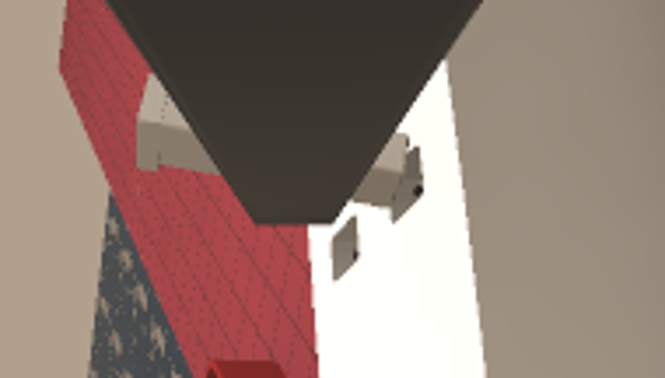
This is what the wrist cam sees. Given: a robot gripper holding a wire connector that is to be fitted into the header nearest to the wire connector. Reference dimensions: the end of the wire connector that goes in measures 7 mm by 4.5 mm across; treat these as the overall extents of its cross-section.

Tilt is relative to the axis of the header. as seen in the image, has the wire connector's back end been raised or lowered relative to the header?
it's been raised.

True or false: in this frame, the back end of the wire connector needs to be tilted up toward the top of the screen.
False

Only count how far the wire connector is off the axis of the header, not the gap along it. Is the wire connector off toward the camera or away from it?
toward

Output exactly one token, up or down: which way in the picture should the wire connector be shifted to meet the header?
down

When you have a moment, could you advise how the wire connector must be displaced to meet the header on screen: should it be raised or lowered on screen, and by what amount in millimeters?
Lowered, 1.1 mm

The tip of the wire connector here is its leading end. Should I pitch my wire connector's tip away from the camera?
Yes.

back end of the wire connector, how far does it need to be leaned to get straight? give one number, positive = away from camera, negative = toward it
-17°
